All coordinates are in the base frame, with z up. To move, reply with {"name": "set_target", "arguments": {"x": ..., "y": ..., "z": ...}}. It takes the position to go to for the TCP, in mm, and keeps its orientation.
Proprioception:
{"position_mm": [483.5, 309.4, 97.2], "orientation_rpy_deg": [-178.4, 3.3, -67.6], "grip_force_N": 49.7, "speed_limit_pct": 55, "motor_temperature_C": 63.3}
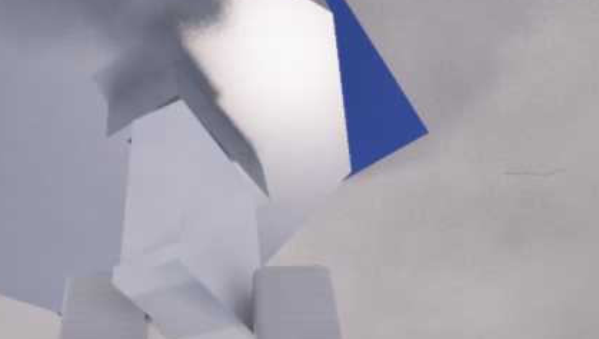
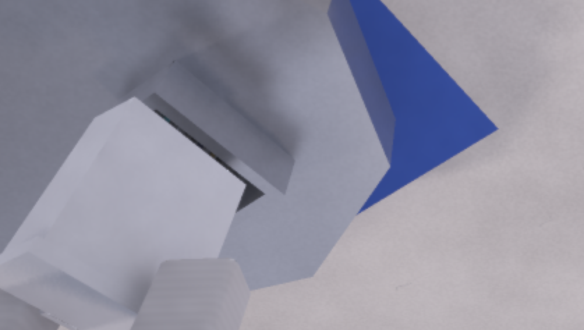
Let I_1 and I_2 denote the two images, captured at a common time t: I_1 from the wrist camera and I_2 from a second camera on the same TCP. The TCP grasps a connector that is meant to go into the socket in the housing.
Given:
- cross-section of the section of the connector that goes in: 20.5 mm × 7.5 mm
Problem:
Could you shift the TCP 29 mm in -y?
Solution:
{"name": "set_target", "arguments": {"x": 483.5, "y": 280.4, "z": 97.2}}

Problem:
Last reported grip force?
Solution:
49.7 N
